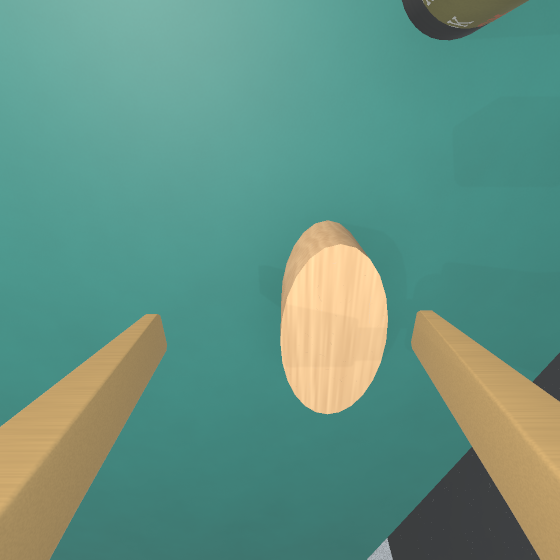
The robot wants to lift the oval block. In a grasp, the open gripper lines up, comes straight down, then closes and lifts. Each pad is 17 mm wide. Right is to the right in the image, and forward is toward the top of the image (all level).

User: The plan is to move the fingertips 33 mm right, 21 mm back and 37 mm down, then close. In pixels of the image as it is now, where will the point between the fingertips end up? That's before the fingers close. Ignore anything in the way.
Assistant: [350, 322]

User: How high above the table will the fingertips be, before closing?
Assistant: 33 mm

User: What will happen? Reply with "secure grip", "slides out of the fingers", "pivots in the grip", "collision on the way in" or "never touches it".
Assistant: secure grip
